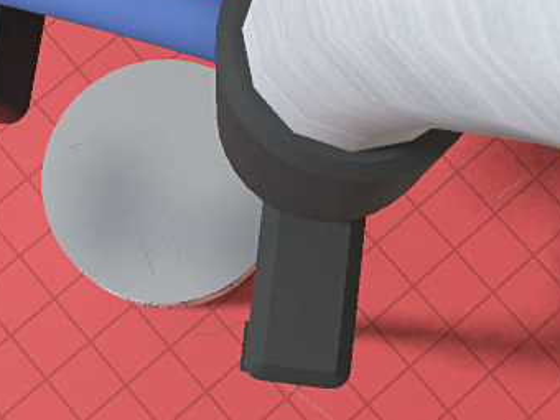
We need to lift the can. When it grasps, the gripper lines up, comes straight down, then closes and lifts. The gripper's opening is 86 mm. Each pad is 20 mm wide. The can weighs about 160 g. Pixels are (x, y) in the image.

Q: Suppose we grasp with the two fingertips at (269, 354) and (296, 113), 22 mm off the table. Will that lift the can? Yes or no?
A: No
